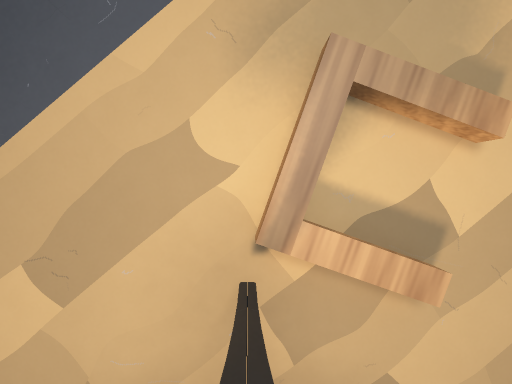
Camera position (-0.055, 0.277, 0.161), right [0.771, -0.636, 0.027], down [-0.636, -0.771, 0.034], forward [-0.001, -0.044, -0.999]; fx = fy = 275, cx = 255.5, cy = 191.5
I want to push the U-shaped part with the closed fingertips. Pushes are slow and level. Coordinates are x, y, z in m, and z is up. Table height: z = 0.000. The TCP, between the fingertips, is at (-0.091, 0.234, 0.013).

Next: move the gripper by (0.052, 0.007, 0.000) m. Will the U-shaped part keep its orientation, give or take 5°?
Yes
